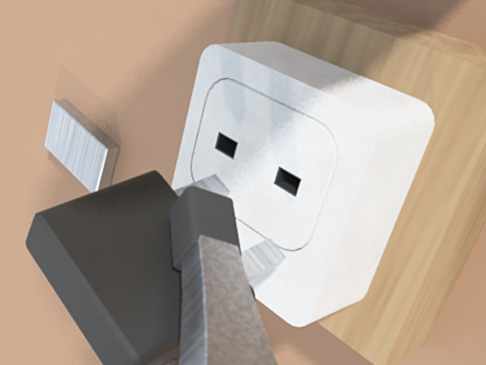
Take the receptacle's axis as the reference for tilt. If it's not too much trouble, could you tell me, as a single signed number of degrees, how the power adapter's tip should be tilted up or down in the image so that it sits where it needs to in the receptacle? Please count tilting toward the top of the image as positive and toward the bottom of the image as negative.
-7.0°

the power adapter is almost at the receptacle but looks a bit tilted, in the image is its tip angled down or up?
its tip is angled up.

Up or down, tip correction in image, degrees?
Down 7.0°

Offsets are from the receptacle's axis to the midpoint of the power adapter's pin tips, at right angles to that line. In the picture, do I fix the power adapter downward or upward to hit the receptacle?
Fix it upward in the picture.

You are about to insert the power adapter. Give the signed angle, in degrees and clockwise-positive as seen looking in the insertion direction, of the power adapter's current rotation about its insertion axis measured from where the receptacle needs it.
+22.0°

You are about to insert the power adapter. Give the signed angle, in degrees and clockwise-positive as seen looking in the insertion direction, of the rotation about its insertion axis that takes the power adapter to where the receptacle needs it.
-22.0°

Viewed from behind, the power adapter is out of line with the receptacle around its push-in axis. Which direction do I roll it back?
Counterclockwise

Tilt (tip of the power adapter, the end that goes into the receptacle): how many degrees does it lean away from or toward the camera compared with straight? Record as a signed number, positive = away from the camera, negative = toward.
-2.2°

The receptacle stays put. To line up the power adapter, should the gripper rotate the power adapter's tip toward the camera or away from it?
Rotate the tip 2.2° away from the camera.

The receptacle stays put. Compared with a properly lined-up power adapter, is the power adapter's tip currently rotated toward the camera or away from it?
The tip is rotated 2.2° toward the camera.
